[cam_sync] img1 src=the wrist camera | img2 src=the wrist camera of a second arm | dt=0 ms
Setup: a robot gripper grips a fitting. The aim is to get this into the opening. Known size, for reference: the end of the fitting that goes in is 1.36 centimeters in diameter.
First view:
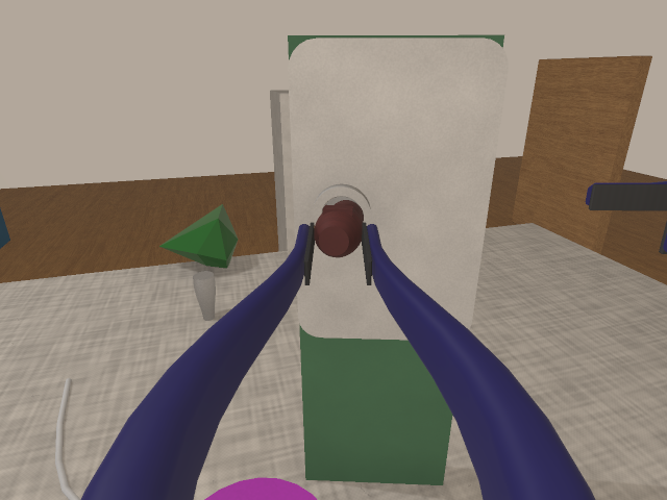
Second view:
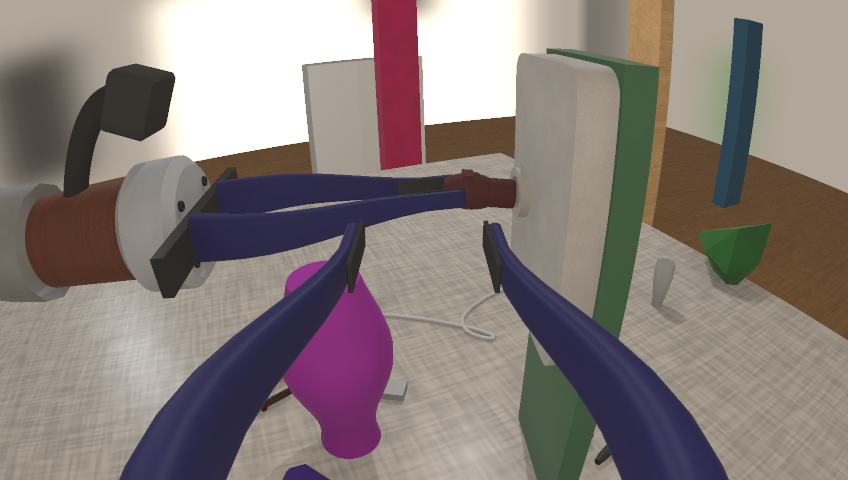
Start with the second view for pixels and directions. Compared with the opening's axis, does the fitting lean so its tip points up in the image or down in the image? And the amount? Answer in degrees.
6° down
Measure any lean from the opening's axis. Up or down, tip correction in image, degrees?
Up 6°
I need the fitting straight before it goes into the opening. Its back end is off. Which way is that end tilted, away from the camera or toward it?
Away from the camera.
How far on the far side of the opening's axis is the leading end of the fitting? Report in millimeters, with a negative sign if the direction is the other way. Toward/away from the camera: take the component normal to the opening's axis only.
-2
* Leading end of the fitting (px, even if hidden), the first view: (346, 216)
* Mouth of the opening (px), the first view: (341, 215)
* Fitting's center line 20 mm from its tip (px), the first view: (339, 230)
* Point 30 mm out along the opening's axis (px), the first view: (338, 244)
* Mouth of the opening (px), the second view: (515, 192)
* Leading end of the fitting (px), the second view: (514, 194)
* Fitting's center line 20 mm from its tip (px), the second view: (471, 191)
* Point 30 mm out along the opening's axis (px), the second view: (451, 195)
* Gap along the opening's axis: 1 mm
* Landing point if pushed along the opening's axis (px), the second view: (516, 194)
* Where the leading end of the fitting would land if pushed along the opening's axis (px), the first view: (346, 215)
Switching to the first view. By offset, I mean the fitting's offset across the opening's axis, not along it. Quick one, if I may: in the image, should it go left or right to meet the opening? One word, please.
left
